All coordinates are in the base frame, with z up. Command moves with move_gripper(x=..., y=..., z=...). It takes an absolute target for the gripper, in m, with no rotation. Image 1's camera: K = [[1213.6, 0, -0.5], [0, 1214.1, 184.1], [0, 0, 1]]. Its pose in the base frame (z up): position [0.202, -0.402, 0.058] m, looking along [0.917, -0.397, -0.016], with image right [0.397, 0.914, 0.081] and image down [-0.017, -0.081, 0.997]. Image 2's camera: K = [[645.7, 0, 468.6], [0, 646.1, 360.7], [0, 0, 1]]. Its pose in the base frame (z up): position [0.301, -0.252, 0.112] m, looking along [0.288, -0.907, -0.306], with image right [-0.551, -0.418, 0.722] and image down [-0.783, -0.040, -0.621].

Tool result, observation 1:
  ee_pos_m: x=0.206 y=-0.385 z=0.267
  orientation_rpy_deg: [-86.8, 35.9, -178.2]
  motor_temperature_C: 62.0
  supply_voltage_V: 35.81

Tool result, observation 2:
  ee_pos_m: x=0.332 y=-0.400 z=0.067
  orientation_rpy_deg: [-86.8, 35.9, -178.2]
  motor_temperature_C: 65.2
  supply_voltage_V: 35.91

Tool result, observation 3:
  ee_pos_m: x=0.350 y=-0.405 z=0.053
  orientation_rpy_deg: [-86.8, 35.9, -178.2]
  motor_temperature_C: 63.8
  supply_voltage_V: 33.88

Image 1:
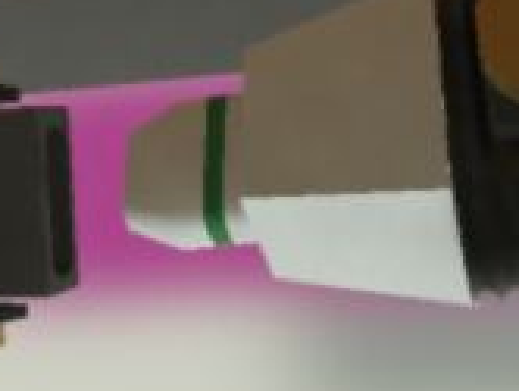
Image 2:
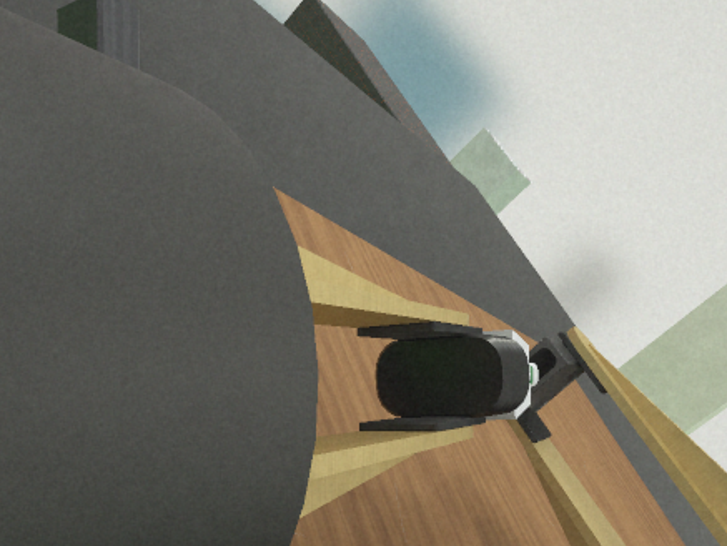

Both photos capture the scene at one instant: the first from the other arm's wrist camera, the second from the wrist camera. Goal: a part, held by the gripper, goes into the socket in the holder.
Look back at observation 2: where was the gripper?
x=0.332 y=-0.400 z=0.067

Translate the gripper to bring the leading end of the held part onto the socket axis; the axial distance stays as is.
move_gripper(x=0.350, y=-0.405, z=0.055)
